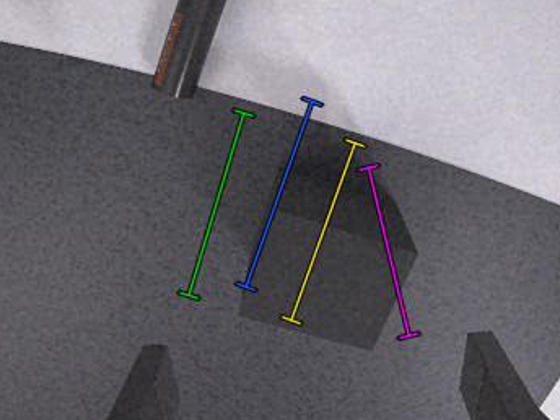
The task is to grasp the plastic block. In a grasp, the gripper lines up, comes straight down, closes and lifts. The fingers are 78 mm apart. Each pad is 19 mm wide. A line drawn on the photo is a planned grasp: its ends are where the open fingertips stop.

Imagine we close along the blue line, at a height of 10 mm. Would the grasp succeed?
Yes
